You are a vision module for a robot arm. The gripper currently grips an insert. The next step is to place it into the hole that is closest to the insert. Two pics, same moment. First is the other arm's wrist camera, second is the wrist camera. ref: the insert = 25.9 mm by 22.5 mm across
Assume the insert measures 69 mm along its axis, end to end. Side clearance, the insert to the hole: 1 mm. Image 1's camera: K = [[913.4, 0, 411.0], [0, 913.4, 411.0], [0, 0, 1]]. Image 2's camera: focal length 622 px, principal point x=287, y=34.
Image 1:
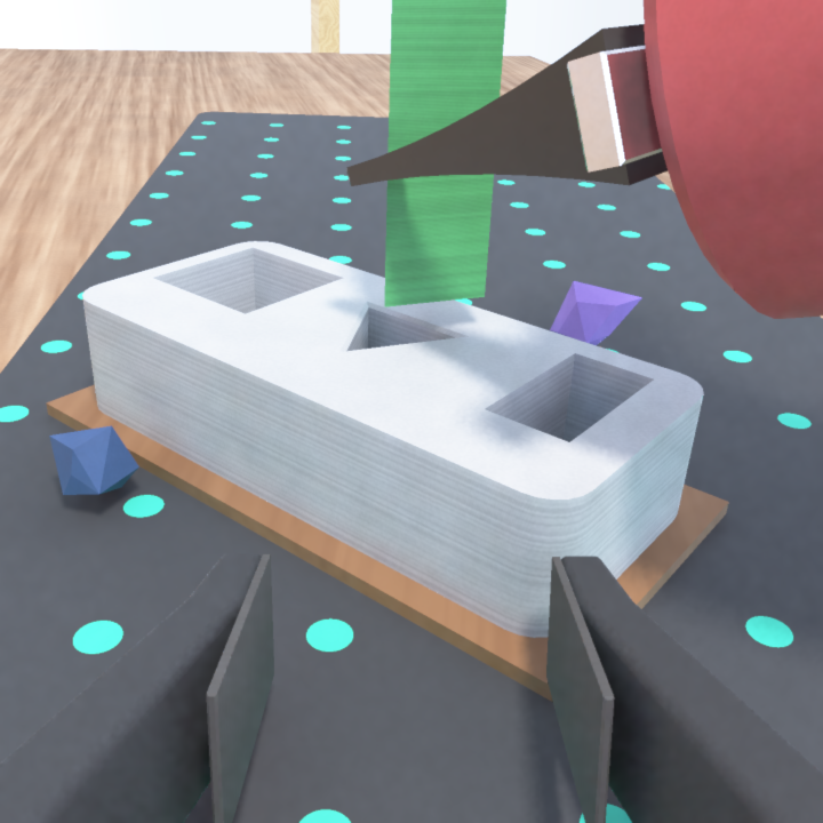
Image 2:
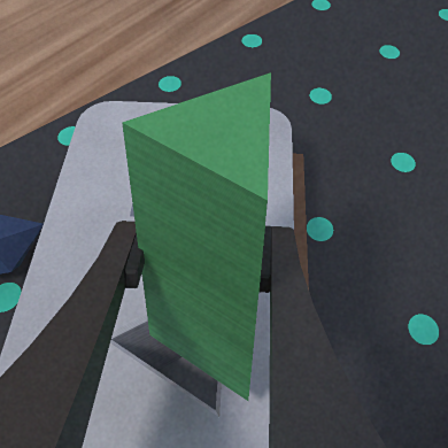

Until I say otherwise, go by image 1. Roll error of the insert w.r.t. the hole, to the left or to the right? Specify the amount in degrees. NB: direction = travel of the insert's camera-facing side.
left, 1°
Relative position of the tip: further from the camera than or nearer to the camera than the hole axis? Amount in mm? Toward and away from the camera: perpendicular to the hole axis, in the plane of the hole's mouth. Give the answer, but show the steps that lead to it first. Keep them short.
Image 1: tip at x=423, y=291, hole at x=391, y=328
Image 2: tip at x=217, y=337, hole at x=183, y=338
Let g be the gap along the axis, d the offset away from image 1's camera, and s the offset to the right in image 1
s ≈ 7.5 mm
In image 1 it looks 9.4 mm out along the axis: 0.92 g + 0.39 d - 0.01 s = 9.4
In image 2 it looks 7.3 mm across the axis (right is positive): 0.9 d + 0.44 s = 7.3
Solving: g = 8.4 mm, d = 4.4 mm
Final answer: further, 4.4 mm
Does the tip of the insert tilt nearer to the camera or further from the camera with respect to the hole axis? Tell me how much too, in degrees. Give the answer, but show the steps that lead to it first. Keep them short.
Tip at x=423, y=291
50 mm back along its center line: x=433, y=76
If it were straight, that would be at x=435, y=77
The difference has a component of 0.6 px further from the camera
At about 0.69 px/mm, that's 0.6 / 0.69 = 0.9 mm
Its tail end leans asin(0.9 / 50) = 1° that way, so its tip points nearer to the camera
Final answer: nearer, 1°
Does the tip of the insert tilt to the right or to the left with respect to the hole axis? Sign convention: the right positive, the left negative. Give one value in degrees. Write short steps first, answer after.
Tip at x=423, y=291
50 mm back along its center line: x=433, y=76
If it were straight, that would be at x=435, y=77
The difference has a component of 1.8 px to the left
At about 4.54 px/mm, that's 1.8 / 4.54 = 0.4 mm
Its tail end leans asin(0.4 / 50) = 0° that way
Final answer: 0
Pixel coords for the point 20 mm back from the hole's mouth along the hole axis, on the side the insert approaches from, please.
x=394, y=250
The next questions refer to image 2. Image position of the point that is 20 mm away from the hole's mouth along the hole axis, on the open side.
x=180, y=296
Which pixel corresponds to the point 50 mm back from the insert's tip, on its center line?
x=219, y=201
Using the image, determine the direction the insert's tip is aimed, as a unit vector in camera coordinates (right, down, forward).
[-0.08, 0.77, 0.63]
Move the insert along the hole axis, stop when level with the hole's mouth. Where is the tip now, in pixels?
x=217, y=353
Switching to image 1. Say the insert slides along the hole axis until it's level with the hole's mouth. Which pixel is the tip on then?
x=422, y=323
